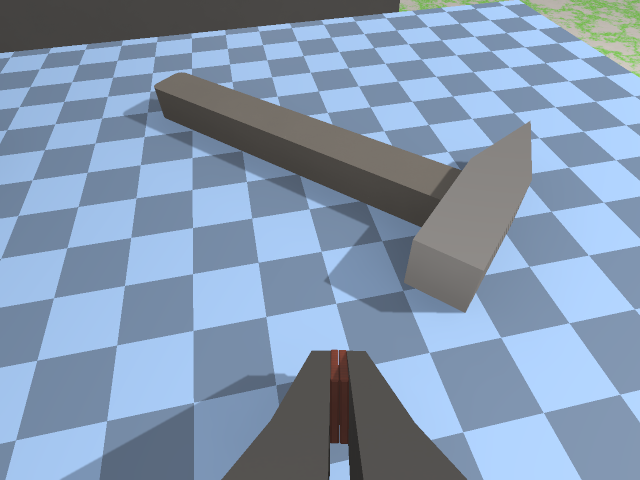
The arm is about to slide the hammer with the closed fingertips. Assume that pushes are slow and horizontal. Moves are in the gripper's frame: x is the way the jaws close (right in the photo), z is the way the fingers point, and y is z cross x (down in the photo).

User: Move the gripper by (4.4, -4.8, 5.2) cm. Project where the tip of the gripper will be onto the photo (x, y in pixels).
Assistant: (440, 218)

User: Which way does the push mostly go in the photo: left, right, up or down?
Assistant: up

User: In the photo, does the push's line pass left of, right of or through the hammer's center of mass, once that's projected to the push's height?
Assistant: Through it

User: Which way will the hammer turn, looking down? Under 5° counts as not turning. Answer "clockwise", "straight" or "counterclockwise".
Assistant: straight

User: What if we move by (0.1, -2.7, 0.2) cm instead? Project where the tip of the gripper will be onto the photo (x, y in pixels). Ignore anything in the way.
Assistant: (341, 290)
